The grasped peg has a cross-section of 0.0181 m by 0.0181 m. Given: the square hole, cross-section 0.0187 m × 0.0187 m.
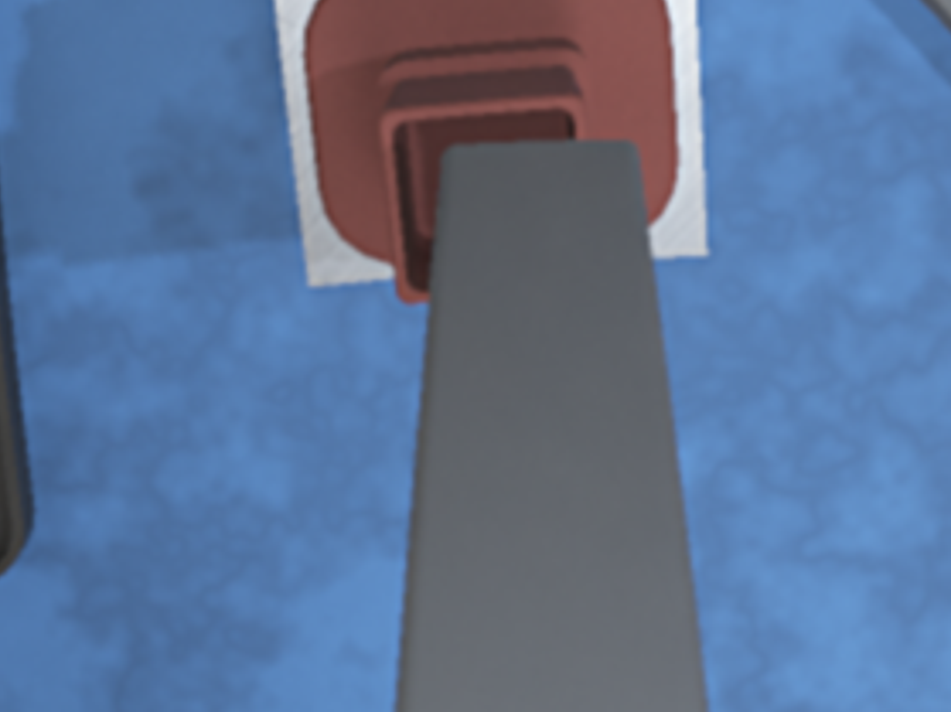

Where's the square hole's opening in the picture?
(489, 200)

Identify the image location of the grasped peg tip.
(543, 223)

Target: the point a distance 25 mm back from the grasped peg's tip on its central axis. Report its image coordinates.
(545, 352)

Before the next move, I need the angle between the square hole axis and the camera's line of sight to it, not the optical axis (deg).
10

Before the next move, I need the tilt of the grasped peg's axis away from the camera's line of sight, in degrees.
26

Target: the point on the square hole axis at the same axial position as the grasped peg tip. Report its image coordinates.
(488, 230)

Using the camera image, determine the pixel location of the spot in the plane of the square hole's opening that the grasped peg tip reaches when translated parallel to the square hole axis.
(539, 194)

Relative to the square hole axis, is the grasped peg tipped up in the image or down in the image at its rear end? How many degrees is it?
15° down

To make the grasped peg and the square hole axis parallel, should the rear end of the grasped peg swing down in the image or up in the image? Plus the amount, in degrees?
15° up

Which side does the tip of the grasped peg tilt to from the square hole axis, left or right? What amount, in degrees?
1° right

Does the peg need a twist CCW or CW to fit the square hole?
It needs a 2° twist CCW.

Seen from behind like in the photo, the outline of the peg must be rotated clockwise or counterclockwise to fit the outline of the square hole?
counterclockwise

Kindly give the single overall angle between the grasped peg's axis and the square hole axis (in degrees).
15
